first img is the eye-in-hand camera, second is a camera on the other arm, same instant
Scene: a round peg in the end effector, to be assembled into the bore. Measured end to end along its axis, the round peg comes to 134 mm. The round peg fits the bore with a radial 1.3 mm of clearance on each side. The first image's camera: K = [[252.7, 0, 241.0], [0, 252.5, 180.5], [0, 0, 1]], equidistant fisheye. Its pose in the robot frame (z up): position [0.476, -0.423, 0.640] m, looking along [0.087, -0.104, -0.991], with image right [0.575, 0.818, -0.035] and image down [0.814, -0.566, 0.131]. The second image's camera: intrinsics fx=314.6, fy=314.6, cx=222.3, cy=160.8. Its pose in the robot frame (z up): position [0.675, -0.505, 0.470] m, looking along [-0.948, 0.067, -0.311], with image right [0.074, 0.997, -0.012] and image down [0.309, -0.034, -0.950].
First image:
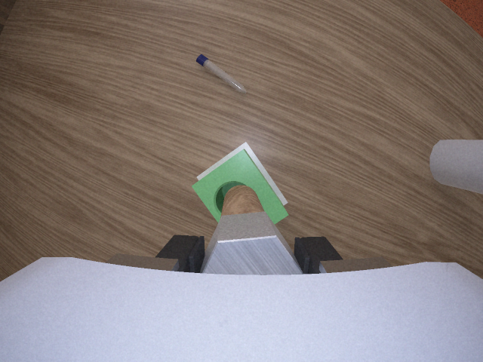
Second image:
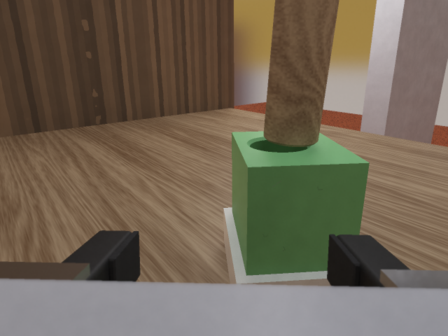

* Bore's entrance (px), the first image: (233, 201)
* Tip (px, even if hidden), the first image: (241, 201)
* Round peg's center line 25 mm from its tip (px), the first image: (241, 208)
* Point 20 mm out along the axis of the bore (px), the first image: (232, 206)
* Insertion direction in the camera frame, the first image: [0.04, -0.13, 0.99]
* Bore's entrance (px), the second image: (278, 143)
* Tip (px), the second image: (290, 139)
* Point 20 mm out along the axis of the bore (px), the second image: (279, 108)
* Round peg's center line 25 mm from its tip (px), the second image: (295, 93)
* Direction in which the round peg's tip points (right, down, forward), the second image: [-0.04, 0.94, 0.34]
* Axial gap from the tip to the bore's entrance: 3 mm
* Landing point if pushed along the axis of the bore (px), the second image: (289, 145)
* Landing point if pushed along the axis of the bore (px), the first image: (241, 200)
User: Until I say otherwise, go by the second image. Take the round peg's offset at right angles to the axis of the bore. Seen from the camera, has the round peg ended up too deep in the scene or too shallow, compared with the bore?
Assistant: Too shallow
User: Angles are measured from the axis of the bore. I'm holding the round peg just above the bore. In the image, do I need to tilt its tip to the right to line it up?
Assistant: Yes
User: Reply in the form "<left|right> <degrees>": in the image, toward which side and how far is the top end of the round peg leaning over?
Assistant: right 3
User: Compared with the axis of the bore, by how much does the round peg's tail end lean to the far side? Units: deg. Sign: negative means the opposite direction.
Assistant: -1
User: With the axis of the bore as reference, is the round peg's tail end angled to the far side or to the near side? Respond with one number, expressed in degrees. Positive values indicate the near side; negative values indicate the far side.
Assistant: 1
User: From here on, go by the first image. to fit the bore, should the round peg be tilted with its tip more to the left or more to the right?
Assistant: right
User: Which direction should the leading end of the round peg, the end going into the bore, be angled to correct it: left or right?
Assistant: right
